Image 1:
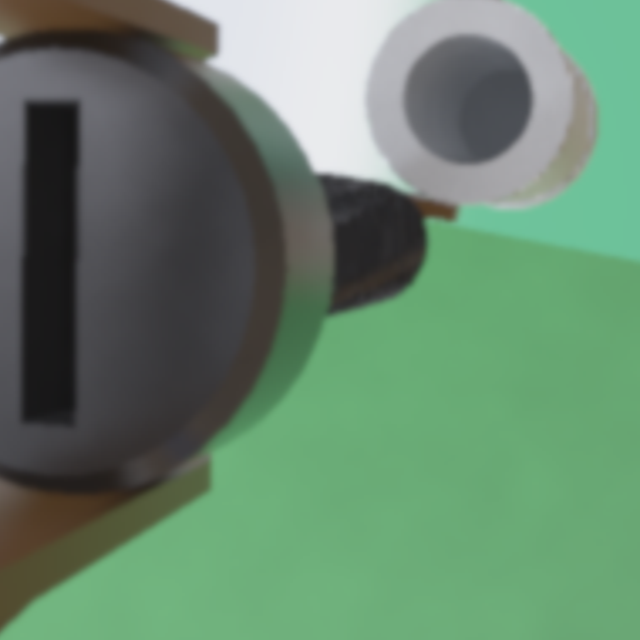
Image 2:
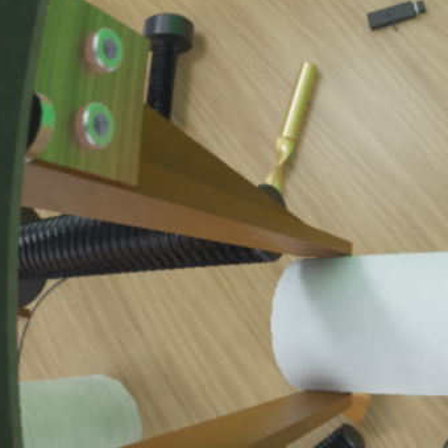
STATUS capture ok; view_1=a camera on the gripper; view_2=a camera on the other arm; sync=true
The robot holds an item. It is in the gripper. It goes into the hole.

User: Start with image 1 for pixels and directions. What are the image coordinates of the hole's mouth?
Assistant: [467, 99]

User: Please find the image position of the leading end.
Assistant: [369, 241]

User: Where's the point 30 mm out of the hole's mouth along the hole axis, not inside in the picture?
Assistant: [442, 86]

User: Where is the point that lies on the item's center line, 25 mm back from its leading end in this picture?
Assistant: [332, 243]

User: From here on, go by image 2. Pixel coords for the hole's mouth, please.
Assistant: [303, 324]

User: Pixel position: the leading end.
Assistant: [272, 222]

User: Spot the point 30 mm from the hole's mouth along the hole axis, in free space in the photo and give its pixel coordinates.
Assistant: [208, 324]

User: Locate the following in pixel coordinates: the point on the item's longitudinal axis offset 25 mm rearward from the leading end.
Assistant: [189, 231]

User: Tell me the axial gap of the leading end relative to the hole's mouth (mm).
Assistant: 2.9

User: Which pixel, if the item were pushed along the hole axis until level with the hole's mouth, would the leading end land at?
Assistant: [283, 221]

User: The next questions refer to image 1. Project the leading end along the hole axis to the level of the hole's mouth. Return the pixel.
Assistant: [372, 240]

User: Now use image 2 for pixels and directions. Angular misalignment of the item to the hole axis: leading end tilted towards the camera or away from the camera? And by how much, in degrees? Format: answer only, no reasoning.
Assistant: 1.7° away

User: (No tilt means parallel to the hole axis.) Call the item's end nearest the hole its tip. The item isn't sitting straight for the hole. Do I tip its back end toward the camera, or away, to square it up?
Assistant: Away

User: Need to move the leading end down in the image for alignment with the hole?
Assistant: Yes

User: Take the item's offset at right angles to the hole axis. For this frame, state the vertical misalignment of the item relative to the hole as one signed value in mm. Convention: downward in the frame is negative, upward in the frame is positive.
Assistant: +25.5 mm

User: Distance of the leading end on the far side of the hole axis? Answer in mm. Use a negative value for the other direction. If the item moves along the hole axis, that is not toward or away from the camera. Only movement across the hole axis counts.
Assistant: -8.7

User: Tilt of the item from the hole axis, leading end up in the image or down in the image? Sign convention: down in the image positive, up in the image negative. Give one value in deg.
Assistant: -0.6

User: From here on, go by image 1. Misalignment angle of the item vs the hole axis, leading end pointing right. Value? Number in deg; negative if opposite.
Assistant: 1.5
